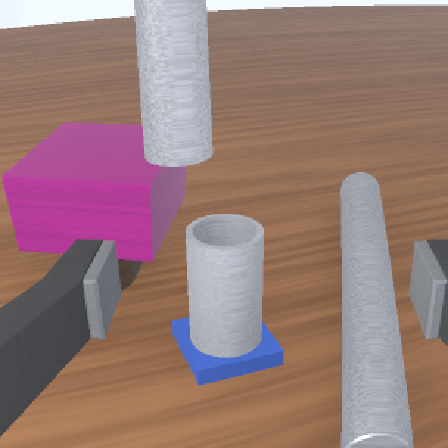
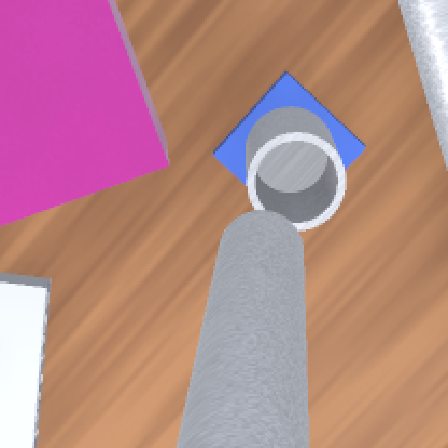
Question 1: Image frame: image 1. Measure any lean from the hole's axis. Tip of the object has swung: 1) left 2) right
2
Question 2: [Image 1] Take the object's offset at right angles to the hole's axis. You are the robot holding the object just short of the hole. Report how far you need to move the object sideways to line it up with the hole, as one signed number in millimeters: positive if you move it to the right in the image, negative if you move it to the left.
+9.3 mm
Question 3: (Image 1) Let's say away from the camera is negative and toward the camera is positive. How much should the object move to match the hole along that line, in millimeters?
-3.1 mm
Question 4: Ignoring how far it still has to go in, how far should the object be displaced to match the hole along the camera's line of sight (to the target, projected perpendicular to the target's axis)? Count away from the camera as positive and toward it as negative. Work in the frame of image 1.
+3.1 mm
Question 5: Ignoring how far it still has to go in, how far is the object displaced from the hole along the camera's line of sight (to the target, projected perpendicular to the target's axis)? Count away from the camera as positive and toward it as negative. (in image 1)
-3.1 mm
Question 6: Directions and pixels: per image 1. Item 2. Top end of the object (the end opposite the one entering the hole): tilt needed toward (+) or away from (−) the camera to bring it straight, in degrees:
2°
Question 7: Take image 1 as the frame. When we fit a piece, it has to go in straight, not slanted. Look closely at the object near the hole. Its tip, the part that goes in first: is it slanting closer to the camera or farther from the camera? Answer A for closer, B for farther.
A
